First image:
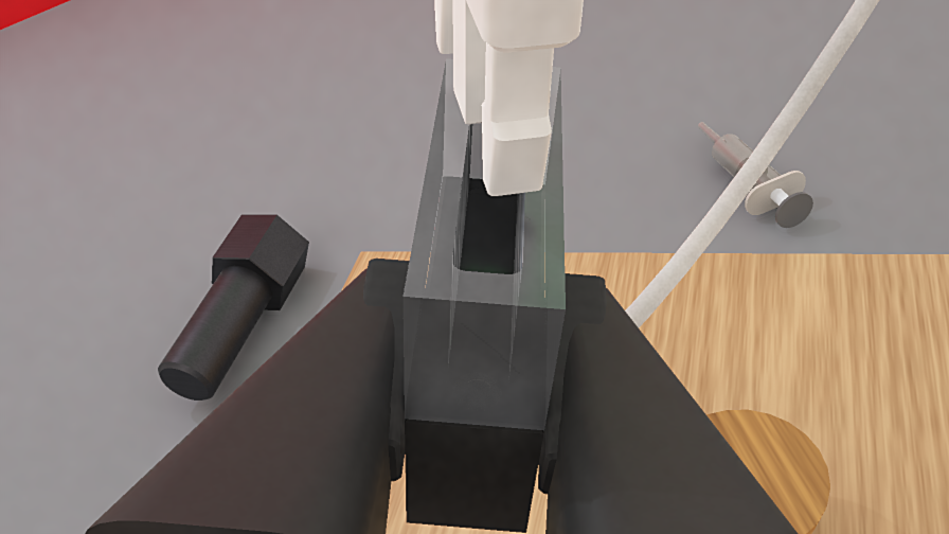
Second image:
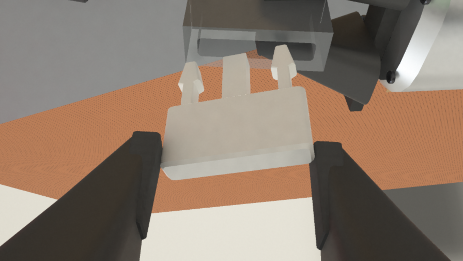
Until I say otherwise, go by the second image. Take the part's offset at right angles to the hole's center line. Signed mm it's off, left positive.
6.4 mm
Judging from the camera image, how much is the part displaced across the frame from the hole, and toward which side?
6.4 mm toward the left
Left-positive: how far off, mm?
6.4 mm
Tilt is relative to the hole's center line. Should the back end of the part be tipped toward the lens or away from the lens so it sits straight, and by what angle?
Toward the lens, 2°
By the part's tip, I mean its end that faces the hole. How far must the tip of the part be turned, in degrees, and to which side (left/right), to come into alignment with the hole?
2 degrees, right
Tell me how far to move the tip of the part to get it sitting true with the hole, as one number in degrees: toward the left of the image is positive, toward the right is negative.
-2°
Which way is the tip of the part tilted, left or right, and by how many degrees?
Left, 2 degrees
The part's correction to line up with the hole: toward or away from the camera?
Toward
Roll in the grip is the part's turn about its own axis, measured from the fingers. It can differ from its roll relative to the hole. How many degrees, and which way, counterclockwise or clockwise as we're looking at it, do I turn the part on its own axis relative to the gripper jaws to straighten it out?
15 degrees clockwise
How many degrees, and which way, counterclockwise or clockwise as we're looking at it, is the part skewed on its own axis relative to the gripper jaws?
15 degrees counterclockwise
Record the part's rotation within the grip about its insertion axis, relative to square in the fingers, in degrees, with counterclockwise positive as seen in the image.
+15°
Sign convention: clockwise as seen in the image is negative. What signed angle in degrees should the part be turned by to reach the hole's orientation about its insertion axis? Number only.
-15
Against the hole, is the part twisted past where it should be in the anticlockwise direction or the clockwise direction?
anticlockwise
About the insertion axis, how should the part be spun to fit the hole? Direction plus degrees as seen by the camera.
CW 15°
